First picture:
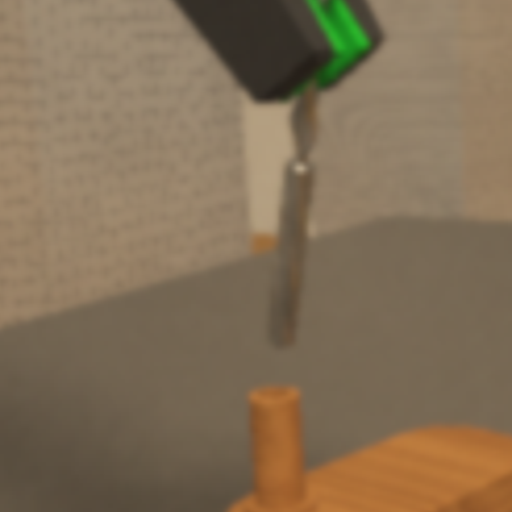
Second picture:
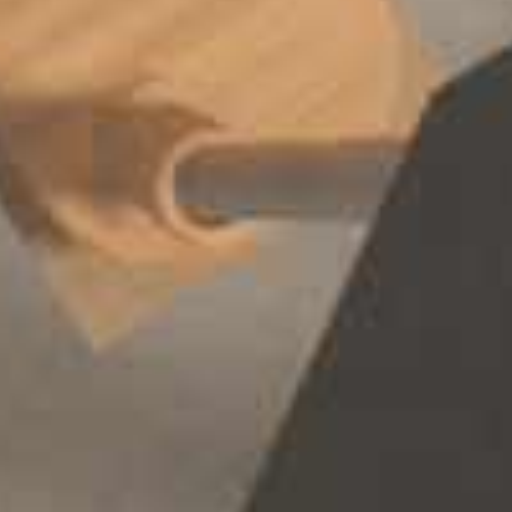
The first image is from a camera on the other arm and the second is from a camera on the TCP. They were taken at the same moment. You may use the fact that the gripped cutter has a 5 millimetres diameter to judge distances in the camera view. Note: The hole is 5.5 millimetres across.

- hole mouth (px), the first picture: (273, 392)
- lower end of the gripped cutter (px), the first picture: (280, 342)
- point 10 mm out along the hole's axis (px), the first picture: (270, 336)
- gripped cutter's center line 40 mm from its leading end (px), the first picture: (305, 120)
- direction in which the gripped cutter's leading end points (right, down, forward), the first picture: [-0.18, 0.91, 0.38]
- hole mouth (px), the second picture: (215, 190)
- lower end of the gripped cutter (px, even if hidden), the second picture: (202, 179)
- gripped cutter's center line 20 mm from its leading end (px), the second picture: (349, 181)
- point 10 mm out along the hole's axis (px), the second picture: (243, 211)
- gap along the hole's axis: 8.1 mm
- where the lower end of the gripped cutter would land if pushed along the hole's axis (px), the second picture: (181, 164)
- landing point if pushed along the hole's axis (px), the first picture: (283, 387)
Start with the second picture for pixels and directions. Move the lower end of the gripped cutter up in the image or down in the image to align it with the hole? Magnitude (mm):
down, 2.0 mm
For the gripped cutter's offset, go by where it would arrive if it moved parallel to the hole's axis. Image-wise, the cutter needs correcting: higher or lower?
Lower
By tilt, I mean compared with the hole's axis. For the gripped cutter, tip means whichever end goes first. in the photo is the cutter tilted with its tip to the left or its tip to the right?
left
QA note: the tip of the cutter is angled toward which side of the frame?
Left
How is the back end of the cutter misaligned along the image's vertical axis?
Tilted up
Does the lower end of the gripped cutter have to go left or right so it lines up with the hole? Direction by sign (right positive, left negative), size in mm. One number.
2.4
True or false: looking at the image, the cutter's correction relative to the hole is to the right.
True
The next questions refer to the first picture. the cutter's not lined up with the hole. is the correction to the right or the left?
to the left
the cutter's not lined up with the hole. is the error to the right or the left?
to the right
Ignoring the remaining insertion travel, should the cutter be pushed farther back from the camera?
No.
